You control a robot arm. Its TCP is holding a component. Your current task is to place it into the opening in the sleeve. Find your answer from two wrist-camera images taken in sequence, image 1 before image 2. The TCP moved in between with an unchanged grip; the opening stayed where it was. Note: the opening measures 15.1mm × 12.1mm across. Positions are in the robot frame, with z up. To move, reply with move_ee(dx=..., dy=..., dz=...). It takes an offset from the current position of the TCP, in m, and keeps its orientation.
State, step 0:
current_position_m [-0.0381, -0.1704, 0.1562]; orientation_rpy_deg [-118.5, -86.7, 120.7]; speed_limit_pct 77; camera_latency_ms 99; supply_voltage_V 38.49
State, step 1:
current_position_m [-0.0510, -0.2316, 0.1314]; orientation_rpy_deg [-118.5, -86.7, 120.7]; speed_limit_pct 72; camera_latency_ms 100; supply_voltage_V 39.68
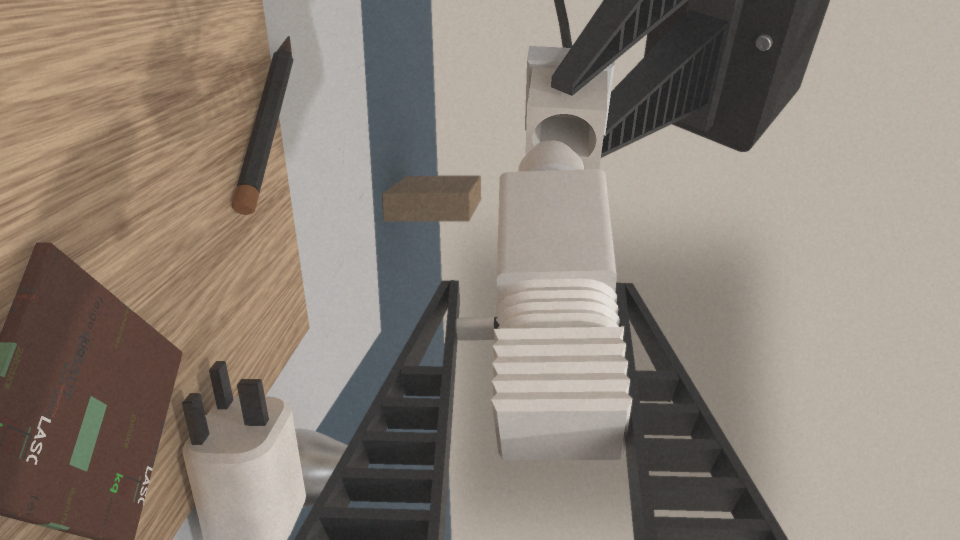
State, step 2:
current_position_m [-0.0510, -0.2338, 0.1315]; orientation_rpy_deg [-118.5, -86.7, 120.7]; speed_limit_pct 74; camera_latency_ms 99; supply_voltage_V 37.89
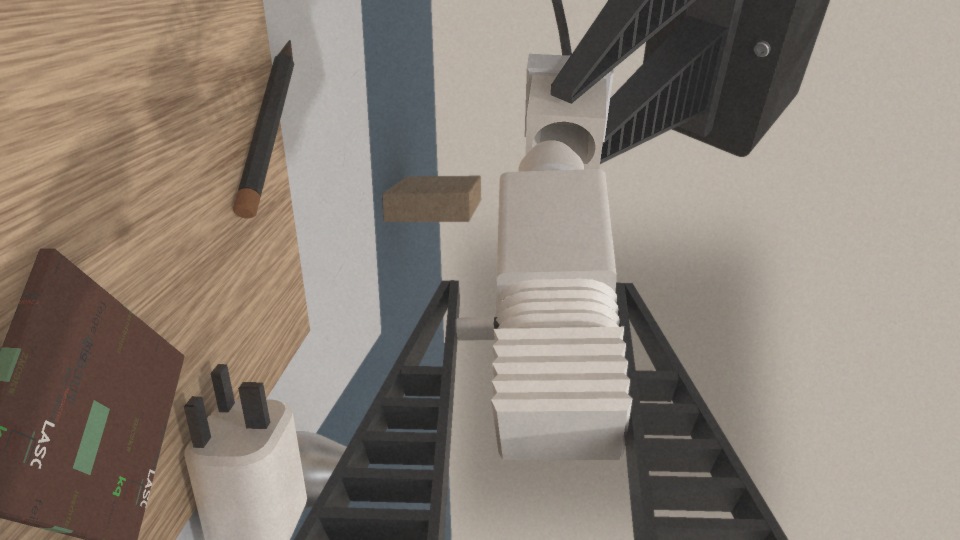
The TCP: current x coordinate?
-0.0510 m
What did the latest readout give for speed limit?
74%
